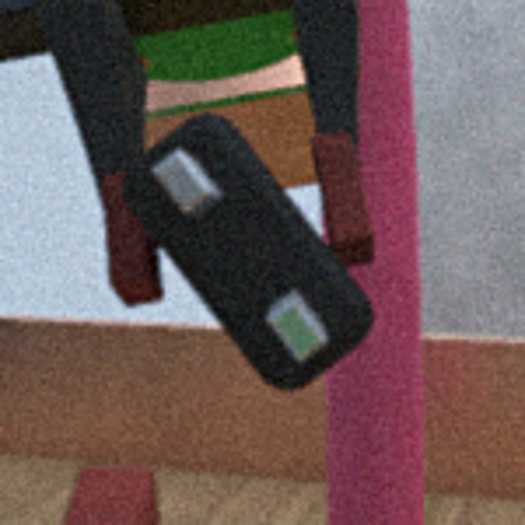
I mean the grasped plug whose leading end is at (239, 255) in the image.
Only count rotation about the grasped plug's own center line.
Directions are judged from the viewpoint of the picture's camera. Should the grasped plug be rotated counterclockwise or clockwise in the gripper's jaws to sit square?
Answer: Clockwise
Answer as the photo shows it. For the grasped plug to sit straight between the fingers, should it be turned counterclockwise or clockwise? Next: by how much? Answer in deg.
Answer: Clockwise, 27°
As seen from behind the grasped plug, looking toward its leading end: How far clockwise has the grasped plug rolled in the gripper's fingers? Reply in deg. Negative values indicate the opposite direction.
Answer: 27
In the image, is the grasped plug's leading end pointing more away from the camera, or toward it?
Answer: Toward
